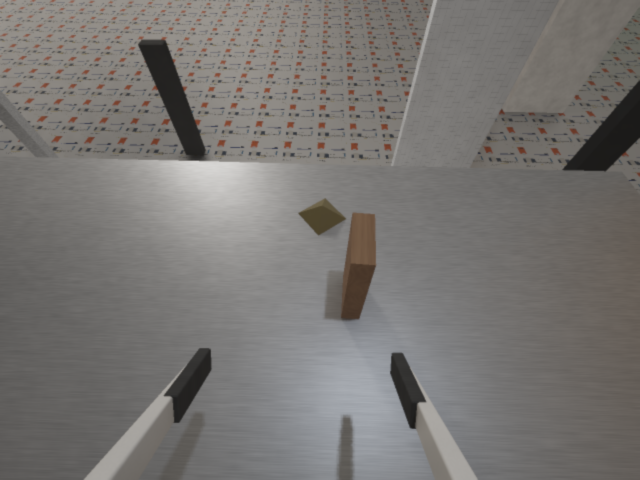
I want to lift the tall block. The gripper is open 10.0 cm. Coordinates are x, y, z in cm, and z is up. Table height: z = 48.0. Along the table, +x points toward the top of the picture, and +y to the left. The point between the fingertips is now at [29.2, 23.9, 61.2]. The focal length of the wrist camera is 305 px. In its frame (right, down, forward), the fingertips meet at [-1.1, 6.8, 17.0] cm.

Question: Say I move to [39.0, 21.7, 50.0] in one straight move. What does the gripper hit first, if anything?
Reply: Nothing

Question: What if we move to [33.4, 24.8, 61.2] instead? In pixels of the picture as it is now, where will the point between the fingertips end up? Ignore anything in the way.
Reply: [287, 291]

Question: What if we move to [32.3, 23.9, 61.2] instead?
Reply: [302, 308]
